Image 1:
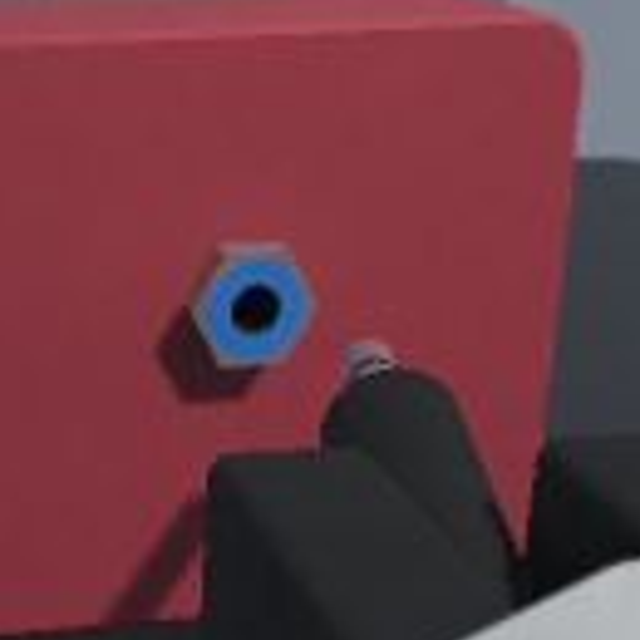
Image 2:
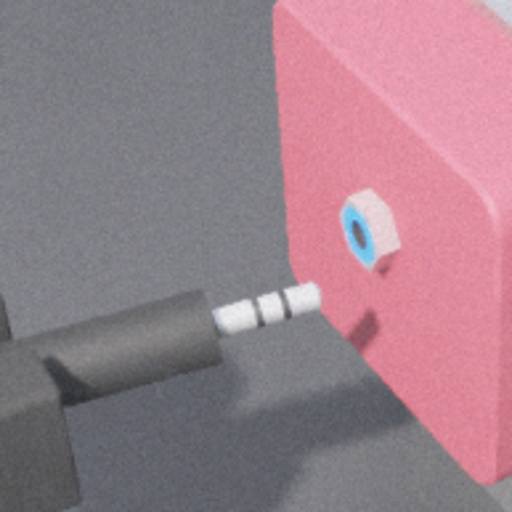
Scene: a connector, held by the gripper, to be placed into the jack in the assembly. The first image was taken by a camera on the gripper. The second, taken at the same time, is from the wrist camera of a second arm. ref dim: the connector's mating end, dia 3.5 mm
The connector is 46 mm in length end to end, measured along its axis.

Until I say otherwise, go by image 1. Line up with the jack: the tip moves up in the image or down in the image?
Up
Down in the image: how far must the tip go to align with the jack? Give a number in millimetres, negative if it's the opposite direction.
-1.7
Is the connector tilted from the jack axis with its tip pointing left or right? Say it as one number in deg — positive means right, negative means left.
+14
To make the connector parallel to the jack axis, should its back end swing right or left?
Right
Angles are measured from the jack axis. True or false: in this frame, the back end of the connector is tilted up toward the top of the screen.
False
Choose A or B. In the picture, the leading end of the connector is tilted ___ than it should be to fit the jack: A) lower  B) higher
B
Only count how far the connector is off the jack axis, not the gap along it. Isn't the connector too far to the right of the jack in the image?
Yes
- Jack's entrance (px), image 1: (255, 309)
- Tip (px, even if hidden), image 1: (366, 359)
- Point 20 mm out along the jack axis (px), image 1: (350, 383)
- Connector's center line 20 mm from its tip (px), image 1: (402, 471)
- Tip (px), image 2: (320, 294)
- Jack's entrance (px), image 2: (359, 235)
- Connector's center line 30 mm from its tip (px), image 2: (84, 361)
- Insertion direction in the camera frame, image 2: [0.84, -0.41, 0.36]
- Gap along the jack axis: 8.9 mm
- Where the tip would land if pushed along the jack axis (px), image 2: (382, 270)
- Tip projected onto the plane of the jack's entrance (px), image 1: (323, 328)
